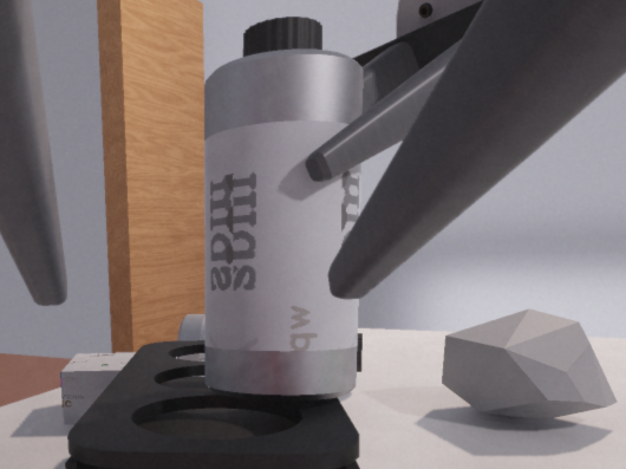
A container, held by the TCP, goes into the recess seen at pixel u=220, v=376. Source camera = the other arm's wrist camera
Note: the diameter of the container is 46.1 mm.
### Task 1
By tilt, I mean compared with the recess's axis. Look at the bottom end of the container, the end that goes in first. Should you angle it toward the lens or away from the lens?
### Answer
away
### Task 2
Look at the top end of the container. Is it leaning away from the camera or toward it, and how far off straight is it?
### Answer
Away from the camera, 4.5 degrees
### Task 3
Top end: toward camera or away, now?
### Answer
away
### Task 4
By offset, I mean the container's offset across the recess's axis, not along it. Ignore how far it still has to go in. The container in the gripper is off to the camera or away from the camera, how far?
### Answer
To the camera, 29.6 mm.
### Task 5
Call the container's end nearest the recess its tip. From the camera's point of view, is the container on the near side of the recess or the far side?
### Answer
The near side.
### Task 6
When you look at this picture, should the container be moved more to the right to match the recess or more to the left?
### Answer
left
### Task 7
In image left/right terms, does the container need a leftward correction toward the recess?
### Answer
Yes
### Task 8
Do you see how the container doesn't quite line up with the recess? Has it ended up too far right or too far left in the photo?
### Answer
It's ended up too far right.
